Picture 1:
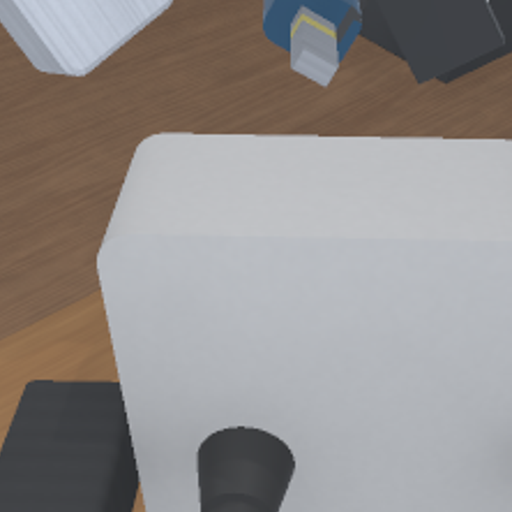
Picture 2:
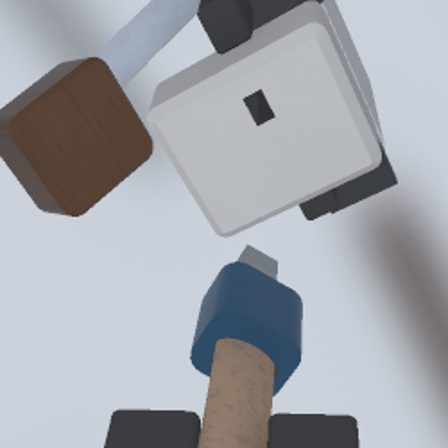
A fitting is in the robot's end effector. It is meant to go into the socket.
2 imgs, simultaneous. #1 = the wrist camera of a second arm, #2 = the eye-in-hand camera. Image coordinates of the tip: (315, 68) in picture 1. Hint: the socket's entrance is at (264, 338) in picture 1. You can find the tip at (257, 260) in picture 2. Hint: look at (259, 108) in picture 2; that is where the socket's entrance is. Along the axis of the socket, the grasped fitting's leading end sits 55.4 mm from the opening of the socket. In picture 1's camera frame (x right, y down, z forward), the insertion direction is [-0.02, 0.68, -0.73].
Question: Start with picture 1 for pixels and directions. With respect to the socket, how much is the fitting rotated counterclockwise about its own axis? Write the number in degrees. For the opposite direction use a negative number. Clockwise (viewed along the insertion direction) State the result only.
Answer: +32
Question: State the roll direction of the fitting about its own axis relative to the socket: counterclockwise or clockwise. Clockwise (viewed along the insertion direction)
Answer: Counterclockwise
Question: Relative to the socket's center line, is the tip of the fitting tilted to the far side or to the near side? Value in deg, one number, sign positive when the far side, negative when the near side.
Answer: -1
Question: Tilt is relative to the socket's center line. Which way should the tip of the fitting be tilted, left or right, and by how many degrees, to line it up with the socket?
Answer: Left, 5 degrees
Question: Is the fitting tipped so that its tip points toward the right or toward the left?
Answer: Its tip points toward the right.
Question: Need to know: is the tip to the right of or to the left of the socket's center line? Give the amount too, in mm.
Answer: Right, 1.2 mm
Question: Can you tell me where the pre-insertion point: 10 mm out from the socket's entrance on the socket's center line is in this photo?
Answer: (274, 274)
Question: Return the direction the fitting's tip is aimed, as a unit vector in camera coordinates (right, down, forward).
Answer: [0.07, 0.68, -0.73]
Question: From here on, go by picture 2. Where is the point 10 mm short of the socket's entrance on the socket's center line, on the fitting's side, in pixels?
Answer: (258, 128)
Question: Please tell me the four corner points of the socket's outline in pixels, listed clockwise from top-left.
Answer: (242, 99), (261, 89), (275, 116), (257, 126)
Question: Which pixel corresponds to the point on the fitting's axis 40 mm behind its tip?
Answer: (237, 424)
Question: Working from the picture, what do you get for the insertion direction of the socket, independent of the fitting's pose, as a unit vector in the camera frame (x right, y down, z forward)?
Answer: [0.02, -0.67, 0.74]
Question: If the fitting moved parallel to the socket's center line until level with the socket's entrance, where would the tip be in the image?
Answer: (262, 113)
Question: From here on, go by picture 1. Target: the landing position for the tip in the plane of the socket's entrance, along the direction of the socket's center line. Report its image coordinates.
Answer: (277, 338)
